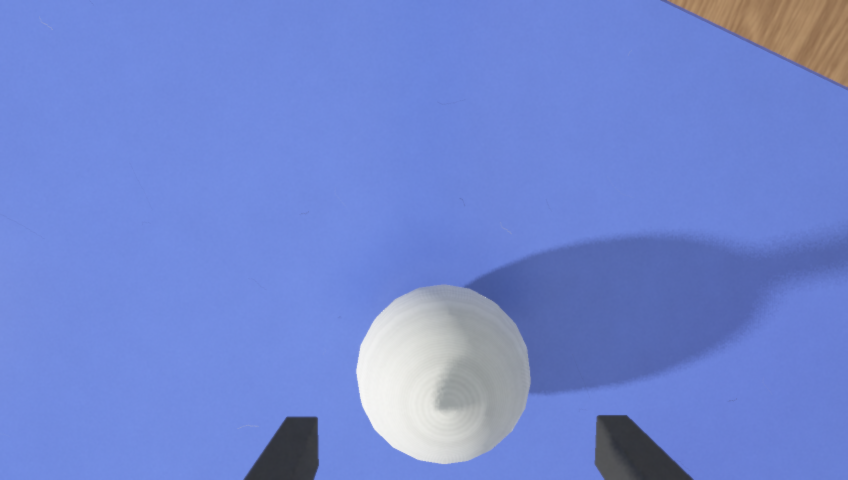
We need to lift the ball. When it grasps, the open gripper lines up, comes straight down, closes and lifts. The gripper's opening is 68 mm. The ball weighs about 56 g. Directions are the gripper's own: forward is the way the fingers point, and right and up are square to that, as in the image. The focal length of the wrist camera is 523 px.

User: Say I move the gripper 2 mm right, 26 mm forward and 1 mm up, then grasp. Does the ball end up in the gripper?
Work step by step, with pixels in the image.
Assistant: Open fingertips: (340, 396) and (572, 396)
Their height above the table: 48 mm
Way in: clear.
The fingers overlap it by 9 mm from their tips.
They meet a corner or a slope.
That's too steep for friction to hold.
Answer: No.

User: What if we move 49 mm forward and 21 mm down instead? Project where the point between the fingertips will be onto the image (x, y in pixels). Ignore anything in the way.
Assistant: (445, 431)
